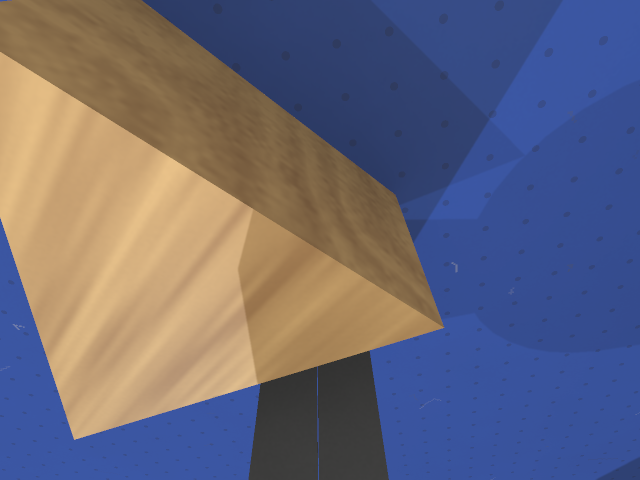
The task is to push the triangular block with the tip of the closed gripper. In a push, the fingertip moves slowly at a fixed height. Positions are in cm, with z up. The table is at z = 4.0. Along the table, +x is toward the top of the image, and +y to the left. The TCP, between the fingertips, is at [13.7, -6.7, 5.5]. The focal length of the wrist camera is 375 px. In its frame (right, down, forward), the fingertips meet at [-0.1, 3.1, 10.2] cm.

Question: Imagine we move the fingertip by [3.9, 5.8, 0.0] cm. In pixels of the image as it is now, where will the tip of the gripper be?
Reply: [40, 239]

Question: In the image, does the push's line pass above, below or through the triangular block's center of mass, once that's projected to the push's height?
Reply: Below it

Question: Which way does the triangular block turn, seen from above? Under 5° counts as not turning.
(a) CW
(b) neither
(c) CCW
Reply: a

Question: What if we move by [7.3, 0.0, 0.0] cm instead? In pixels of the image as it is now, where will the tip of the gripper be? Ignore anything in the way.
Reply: [315, 59]

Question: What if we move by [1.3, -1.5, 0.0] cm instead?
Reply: [376, 320]
